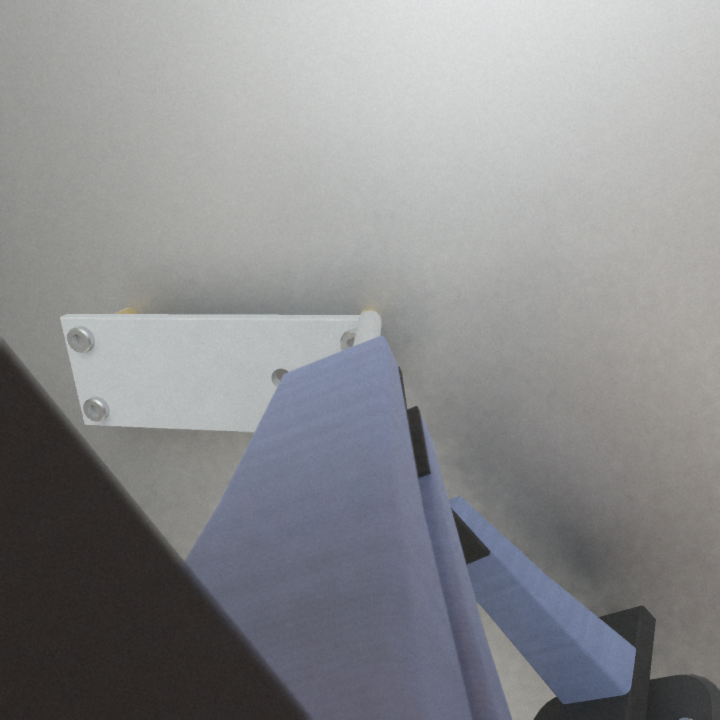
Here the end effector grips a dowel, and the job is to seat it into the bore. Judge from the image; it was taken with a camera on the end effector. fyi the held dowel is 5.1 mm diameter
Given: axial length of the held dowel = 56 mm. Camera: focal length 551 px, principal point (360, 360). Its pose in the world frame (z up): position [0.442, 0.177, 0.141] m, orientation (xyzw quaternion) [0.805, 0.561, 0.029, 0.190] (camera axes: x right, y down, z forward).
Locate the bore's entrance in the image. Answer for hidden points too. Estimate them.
(281, 378)

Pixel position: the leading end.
(370, 321)

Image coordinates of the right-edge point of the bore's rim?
(292, 379)

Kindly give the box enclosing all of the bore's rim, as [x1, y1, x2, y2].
[271, 368, 292, 388]

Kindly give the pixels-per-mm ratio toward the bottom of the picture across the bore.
3.8

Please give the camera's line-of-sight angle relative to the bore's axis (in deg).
28

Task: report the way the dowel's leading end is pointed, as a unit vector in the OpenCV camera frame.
[0.06, -0.36, 0.93]

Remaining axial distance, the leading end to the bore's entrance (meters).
0.003 m

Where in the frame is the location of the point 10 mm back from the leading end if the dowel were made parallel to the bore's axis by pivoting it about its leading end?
(362, 335)

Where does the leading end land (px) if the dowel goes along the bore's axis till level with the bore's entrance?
(371, 318)

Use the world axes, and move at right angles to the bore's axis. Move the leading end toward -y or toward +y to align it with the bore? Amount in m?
0.026 m -y

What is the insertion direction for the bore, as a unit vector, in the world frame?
[0.00, 0.00, -1.00]

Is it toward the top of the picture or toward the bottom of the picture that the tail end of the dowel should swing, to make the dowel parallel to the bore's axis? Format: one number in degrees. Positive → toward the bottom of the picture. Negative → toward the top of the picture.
-1

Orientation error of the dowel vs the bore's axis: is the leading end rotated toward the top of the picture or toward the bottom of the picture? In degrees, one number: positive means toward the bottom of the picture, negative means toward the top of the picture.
-1

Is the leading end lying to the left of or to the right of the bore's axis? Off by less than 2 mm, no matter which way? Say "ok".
right

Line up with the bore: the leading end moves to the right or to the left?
left

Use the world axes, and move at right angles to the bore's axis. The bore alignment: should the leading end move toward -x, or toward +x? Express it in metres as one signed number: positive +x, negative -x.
0.007

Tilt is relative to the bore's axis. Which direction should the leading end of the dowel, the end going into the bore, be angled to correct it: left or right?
right

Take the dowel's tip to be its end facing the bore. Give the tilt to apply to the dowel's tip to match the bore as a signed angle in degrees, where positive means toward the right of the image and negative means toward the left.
+6°

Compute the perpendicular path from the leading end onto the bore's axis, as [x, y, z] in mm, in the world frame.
[6.8, -26.4, 0.0]

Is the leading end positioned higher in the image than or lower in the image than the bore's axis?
higher
